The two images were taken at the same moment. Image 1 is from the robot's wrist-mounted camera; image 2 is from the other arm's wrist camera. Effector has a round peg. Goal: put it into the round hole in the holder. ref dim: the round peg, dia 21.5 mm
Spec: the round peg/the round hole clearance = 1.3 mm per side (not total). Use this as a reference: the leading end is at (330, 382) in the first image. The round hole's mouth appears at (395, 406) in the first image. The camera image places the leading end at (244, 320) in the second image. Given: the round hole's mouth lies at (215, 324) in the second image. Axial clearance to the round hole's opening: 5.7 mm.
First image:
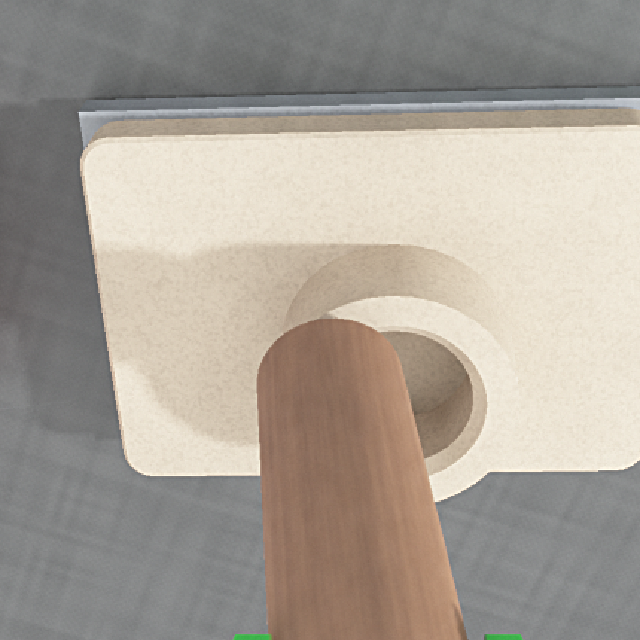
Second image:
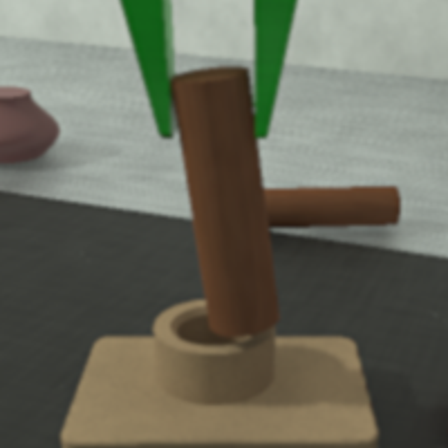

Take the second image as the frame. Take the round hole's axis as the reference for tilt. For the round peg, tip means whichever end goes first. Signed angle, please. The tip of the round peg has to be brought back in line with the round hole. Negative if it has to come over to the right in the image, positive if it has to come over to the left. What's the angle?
8°

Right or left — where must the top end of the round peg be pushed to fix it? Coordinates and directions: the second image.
It must be pushed to the right.
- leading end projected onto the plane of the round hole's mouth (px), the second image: (244, 336)

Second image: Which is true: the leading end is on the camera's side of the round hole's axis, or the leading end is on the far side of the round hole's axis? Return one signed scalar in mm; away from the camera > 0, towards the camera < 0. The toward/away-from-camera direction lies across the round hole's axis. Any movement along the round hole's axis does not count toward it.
-8

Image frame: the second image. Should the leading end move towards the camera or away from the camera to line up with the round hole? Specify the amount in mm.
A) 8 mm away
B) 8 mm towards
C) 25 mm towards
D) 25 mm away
A

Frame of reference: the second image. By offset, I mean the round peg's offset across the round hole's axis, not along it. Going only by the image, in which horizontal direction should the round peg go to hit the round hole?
Leftward
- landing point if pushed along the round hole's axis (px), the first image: (332, 362)
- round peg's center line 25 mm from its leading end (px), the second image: (233, 244)
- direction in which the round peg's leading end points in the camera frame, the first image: [-0.11, -0.46, 0.88]
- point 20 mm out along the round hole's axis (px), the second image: (214, 266)
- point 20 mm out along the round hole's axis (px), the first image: (393, 484)
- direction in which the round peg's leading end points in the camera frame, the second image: [0.10, 0.91, 0.40]
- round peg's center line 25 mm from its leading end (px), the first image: (344, 483)
